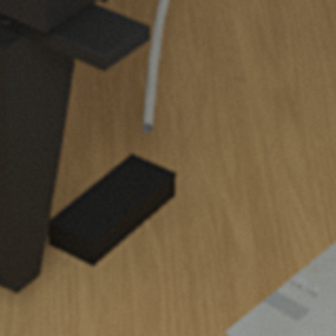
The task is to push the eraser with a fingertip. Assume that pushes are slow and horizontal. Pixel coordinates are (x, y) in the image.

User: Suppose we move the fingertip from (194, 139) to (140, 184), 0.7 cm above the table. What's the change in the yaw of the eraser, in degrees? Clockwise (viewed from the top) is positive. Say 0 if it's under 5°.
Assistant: 0
